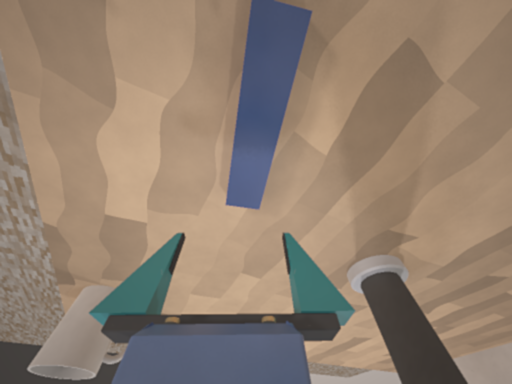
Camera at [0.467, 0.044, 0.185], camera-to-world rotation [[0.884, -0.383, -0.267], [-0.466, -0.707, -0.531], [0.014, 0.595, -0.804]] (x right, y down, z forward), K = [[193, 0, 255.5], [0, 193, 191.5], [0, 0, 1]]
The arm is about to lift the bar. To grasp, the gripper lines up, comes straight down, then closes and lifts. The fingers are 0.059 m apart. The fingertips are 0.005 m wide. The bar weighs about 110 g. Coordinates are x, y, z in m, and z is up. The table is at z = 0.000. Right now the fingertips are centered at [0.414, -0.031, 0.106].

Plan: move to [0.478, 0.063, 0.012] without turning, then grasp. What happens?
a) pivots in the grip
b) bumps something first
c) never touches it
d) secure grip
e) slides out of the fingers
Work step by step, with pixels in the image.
Open fingertips: [207, 5] and [298, 8]
Their height above the table: 0.012 m
Way in: a finger hits the bar at [300, 11].
Answer: b
